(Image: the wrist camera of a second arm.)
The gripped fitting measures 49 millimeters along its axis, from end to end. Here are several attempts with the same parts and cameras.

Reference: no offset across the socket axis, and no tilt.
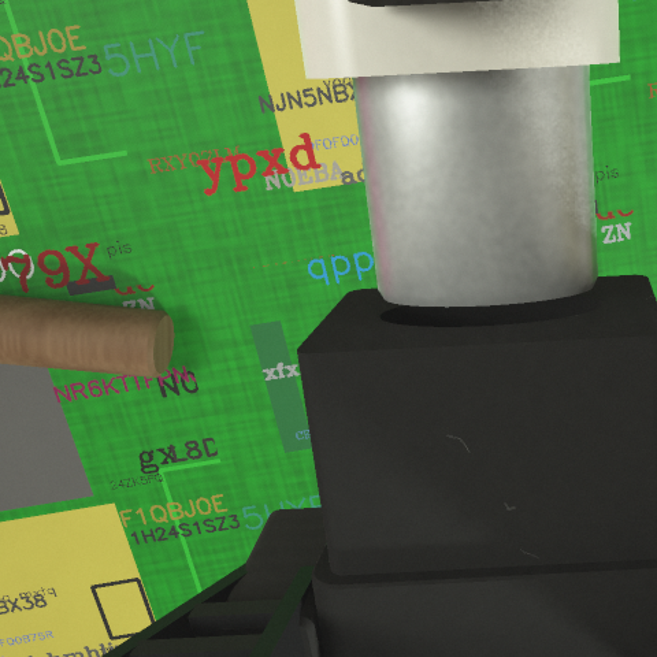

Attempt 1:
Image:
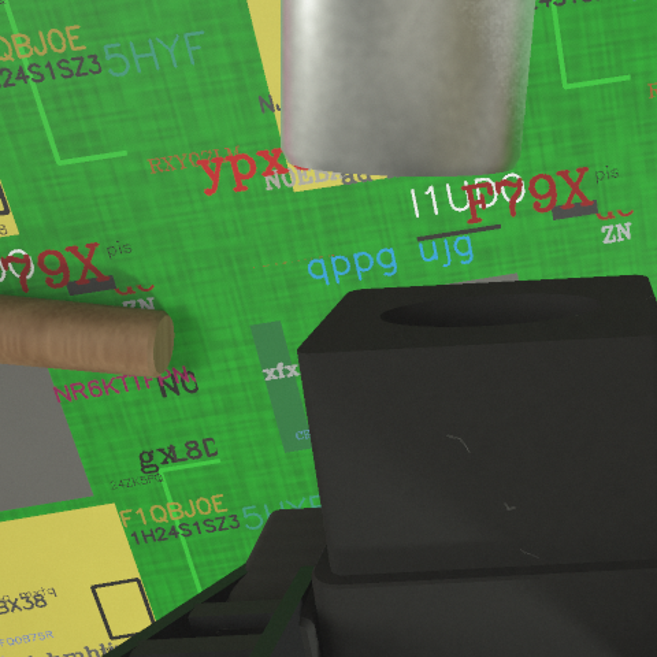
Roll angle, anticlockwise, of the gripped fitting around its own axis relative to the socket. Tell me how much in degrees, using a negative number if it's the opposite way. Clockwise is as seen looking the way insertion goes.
+30.3
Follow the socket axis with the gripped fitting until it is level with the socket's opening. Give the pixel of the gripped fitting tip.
(425, 329)

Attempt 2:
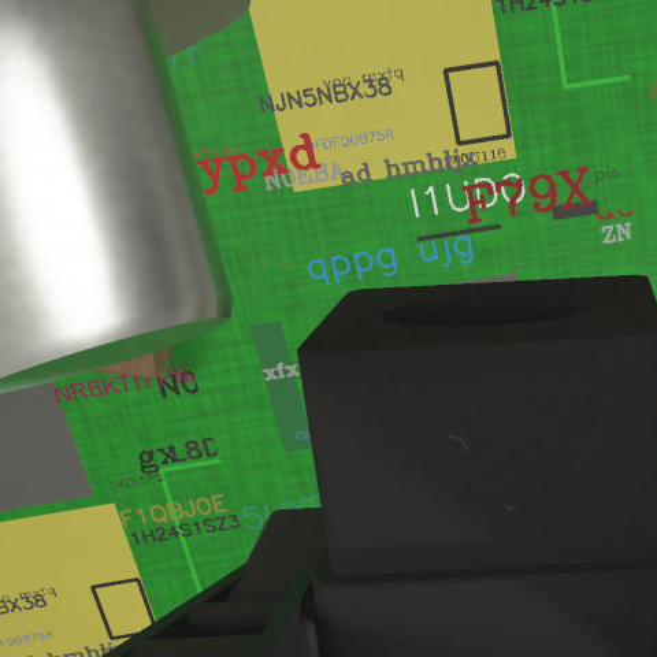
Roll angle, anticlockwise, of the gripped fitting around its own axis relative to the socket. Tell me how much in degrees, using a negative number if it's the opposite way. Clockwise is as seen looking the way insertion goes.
-21.1
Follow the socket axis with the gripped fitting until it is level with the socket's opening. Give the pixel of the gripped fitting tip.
(120, 460)
